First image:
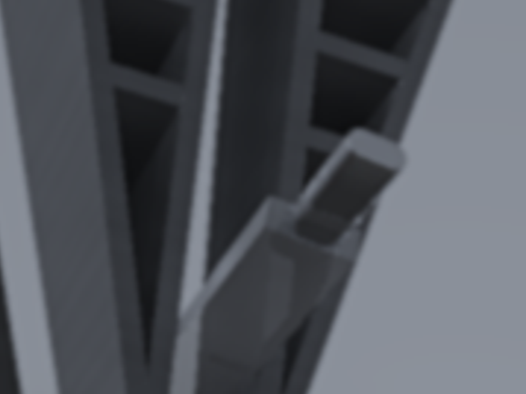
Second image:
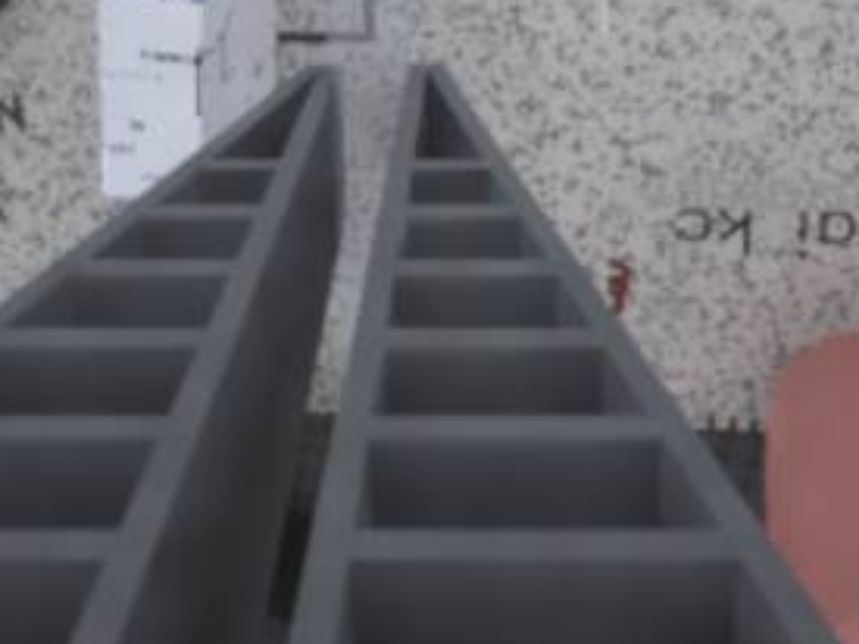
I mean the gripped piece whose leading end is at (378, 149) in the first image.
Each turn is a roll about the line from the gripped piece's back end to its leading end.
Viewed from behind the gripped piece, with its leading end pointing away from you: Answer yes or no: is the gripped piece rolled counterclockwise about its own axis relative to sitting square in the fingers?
yes
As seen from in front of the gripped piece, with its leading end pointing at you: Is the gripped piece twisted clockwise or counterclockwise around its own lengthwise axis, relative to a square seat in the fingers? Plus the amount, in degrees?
6 degrees clockwise
